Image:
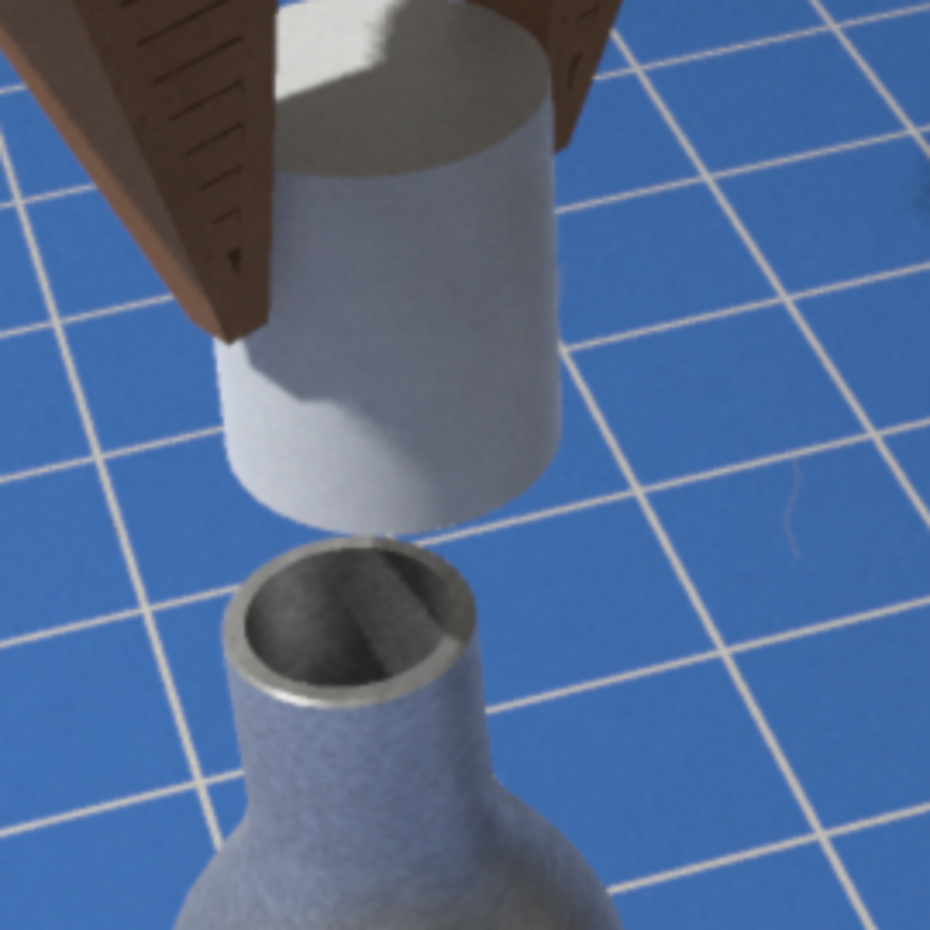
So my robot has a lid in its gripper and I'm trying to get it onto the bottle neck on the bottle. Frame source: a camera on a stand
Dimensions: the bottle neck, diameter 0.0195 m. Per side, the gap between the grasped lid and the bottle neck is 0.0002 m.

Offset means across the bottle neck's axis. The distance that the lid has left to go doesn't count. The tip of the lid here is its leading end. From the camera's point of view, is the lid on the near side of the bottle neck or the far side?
The far side.

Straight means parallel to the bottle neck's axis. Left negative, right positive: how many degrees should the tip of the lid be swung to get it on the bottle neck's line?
2°

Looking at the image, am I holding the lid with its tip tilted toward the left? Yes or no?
Yes

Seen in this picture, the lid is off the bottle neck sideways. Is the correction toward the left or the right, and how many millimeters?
Toward the left, 5.0 mm

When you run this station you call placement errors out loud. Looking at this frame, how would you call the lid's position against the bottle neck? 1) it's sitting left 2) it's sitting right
2
